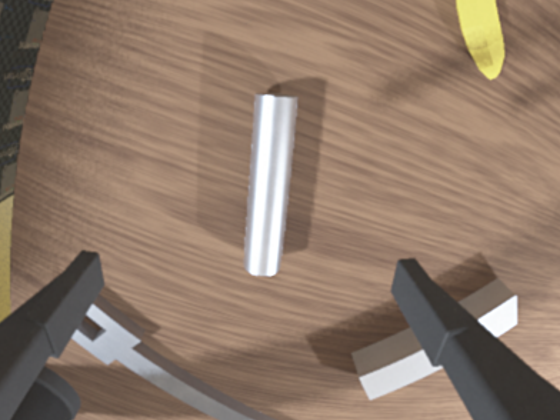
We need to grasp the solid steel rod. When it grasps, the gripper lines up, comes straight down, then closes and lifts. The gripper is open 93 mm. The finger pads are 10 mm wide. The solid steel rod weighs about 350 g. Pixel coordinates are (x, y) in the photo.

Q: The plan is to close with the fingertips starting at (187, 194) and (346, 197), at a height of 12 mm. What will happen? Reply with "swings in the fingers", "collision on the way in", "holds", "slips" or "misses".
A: holds
